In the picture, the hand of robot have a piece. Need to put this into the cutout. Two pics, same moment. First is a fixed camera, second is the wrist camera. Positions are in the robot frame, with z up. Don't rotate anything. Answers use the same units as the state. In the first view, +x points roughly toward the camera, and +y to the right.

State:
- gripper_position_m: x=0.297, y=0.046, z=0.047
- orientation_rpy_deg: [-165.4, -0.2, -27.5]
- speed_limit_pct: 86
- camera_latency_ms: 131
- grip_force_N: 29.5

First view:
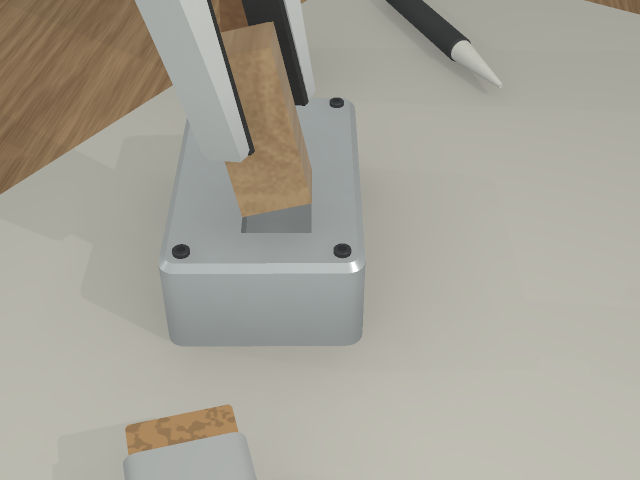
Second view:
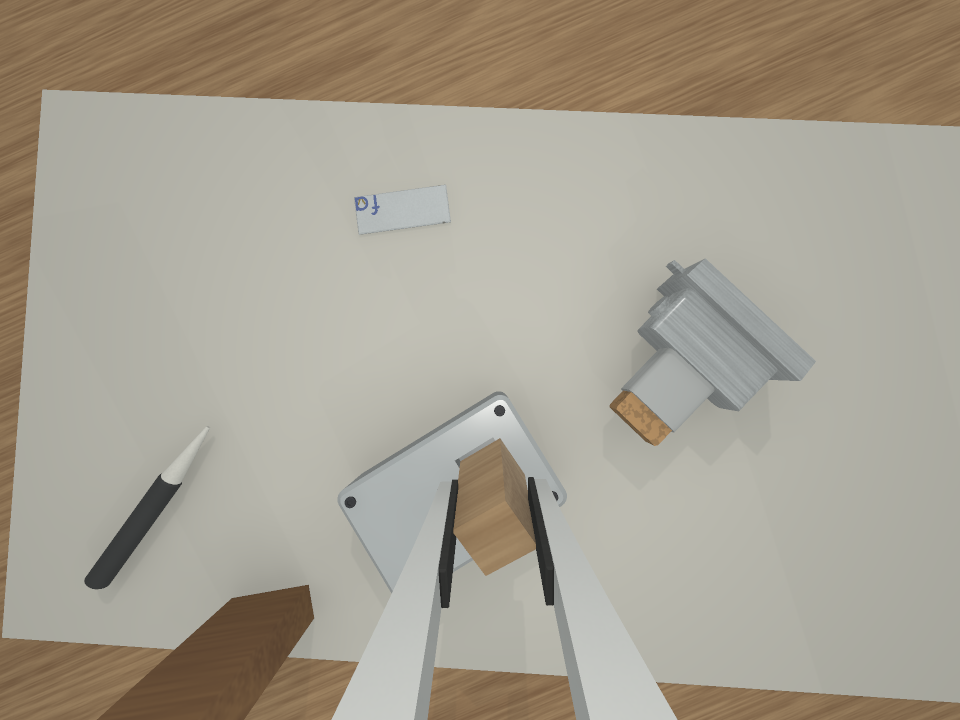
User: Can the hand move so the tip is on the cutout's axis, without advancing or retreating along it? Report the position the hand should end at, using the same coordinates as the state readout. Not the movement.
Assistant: x=0.294, y=0.045, z=0.047
